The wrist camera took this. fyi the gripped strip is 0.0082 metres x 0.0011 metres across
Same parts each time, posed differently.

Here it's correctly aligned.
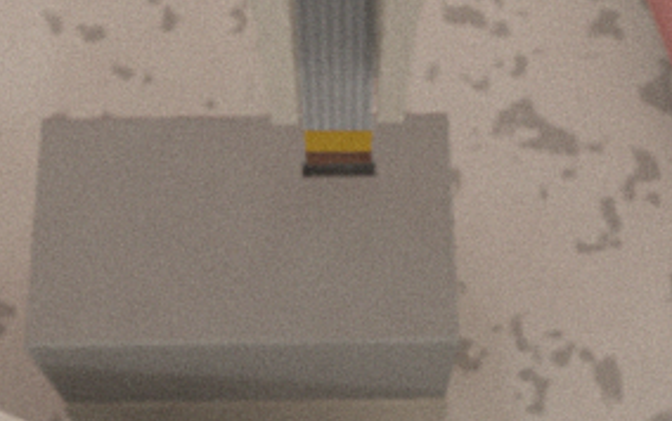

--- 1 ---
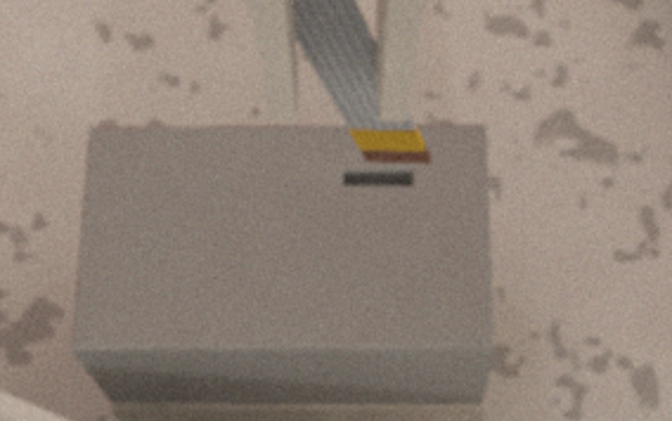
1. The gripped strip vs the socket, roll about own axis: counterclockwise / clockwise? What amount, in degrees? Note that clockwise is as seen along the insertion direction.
7 degrees clockwise
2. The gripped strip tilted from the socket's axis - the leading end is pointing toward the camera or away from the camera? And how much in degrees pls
1 degree toward
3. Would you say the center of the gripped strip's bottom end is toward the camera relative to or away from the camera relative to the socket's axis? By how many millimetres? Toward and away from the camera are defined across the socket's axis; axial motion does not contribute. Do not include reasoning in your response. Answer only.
1 mm toward
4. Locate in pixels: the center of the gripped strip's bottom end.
[398, 159]

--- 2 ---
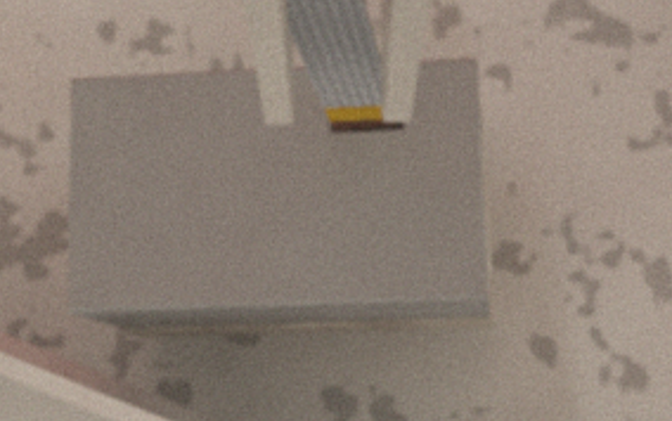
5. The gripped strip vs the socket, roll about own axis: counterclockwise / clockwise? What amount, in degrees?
0 degrees
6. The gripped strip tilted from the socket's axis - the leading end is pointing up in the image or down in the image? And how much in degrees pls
2 degrees down
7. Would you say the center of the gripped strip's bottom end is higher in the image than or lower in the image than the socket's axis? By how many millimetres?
0 mm
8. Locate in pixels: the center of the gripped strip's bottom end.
[365, 123]

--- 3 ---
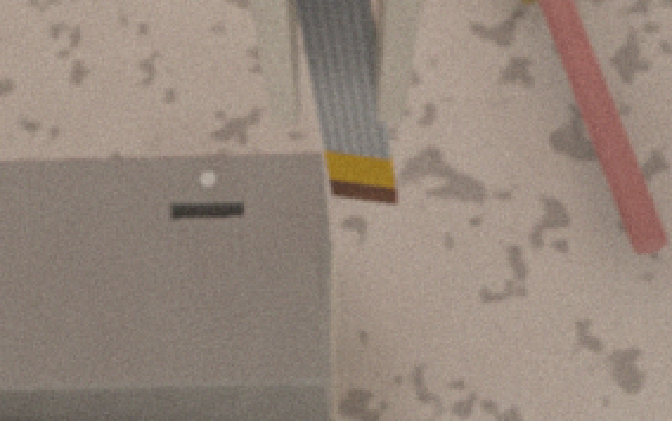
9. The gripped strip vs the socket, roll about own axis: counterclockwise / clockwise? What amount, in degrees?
14 degrees clockwise
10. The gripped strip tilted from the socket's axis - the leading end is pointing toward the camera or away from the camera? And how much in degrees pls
8 degrees toward
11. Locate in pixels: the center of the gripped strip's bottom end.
[365, 197]

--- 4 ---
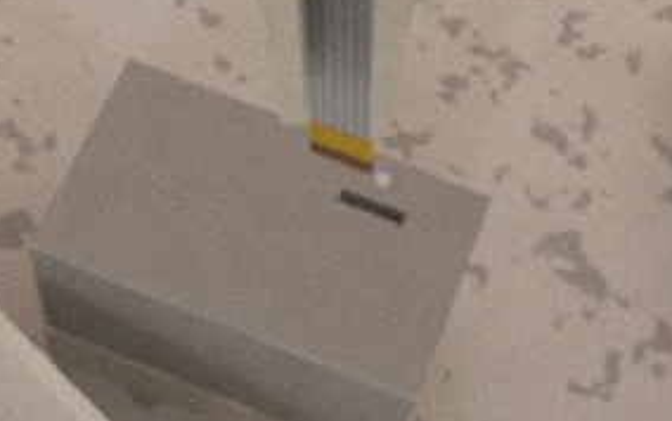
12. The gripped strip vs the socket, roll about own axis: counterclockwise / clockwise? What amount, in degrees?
2 degrees clockwise
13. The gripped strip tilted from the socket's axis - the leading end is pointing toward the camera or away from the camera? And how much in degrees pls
5 degrees away
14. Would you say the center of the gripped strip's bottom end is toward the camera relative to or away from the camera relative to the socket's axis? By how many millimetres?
0 mm
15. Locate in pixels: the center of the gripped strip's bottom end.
[341, 159]

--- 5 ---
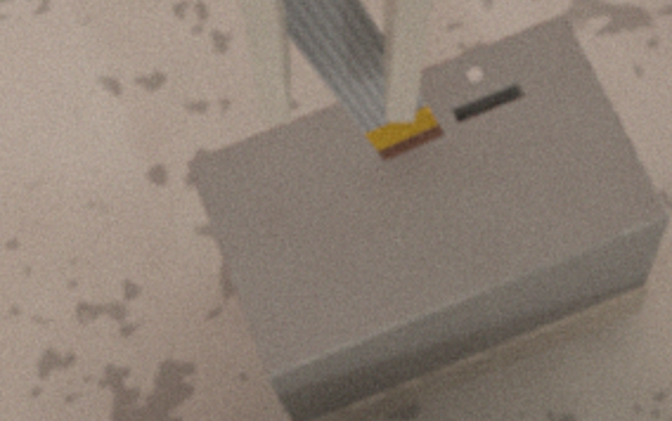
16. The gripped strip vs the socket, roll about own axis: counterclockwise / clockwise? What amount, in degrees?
2 degrees clockwise
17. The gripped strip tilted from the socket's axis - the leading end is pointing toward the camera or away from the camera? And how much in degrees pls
2 degrees away
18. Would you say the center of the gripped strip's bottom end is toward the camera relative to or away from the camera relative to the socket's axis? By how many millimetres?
7 mm toward
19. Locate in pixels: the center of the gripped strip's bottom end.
[413, 144]

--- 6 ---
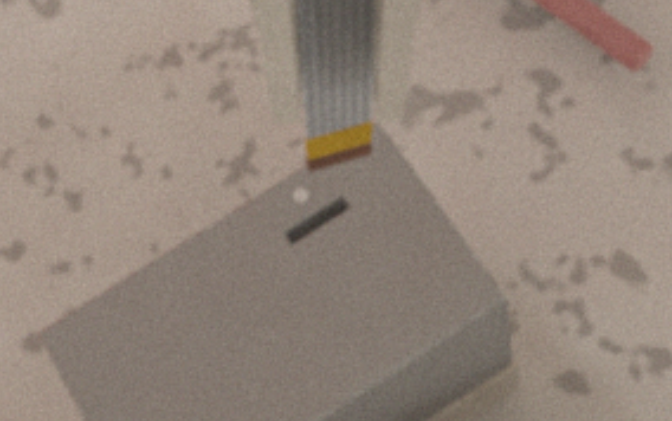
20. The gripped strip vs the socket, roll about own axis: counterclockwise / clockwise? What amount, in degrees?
15 degrees clockwise
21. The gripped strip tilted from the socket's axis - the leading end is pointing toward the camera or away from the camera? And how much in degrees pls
4 degrees away
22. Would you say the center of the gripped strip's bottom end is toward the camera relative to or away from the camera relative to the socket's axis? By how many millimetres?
2 mm away
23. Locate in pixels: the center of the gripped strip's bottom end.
[339, 159]

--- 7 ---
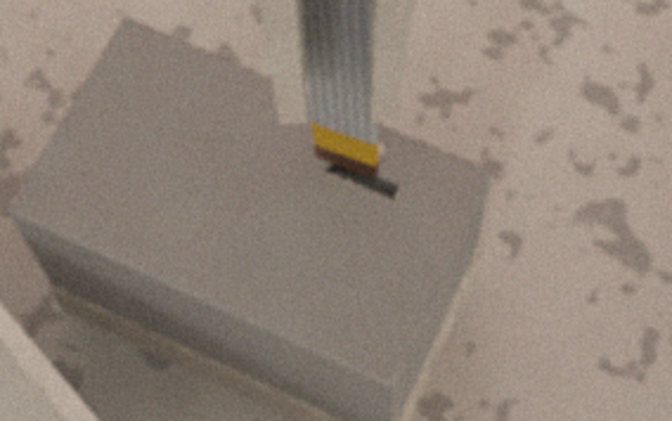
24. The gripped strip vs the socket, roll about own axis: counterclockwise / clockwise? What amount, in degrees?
3 degrees counterclockwise
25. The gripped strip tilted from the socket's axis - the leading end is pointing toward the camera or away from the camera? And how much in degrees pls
1 degree toward
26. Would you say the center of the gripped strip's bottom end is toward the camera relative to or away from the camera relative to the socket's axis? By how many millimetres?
2 mm away
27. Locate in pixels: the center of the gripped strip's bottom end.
[347, 164]
